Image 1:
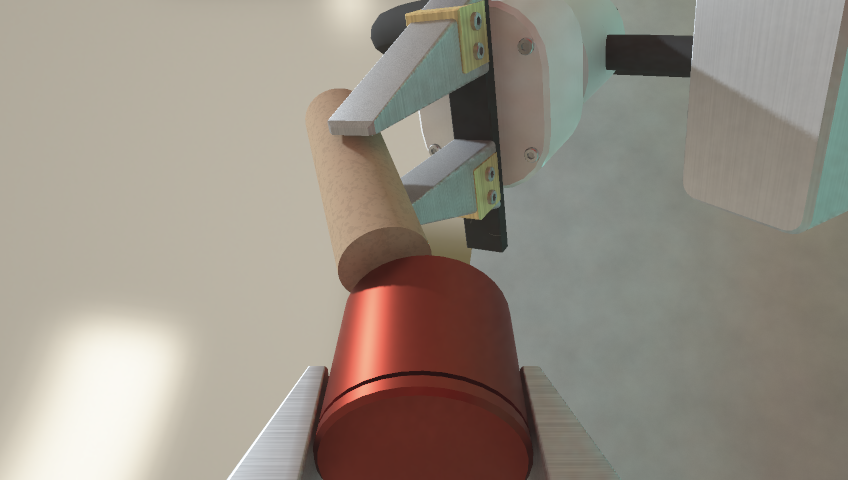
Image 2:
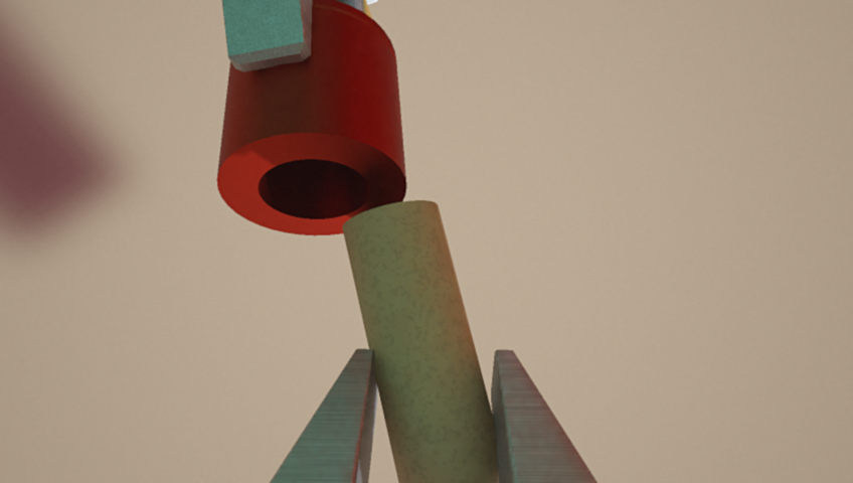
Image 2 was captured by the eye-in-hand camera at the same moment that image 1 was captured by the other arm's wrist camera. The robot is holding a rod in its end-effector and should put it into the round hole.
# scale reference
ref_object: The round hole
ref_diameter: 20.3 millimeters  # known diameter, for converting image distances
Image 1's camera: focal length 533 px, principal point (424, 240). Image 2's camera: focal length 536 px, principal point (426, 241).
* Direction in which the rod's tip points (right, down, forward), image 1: [0.26, 0.62, -0.74]
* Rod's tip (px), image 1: (385, 265)

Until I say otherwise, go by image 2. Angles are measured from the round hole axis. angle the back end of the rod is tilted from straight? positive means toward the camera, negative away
-15°

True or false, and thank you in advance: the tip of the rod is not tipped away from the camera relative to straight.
True
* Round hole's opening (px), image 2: (315, 191)

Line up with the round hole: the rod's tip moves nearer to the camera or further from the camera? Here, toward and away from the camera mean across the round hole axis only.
Nearer

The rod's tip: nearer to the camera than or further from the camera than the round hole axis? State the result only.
Further
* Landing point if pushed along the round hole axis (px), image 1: (384, 274)

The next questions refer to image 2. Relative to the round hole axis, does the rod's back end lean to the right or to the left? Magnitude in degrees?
Right, 11°

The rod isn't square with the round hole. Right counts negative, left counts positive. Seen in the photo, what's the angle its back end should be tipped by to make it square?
11°

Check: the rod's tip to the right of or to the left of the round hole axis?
Right

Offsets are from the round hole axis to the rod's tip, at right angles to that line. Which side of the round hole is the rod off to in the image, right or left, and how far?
Right, 14.1 mm

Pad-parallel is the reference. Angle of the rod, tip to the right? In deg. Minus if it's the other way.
-14
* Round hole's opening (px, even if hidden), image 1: (426, 323)
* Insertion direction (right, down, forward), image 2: [-0.08, -0.88, 0.46]
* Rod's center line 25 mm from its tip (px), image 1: (363, 194)
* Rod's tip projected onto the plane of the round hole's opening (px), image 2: (389, 204)
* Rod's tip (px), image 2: (390, 217)
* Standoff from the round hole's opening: 3.1 mm
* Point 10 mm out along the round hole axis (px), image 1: (427, 292)

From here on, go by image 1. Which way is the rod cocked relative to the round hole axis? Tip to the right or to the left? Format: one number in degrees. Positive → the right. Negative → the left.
17

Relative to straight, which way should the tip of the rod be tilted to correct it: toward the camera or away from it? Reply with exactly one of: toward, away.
toward
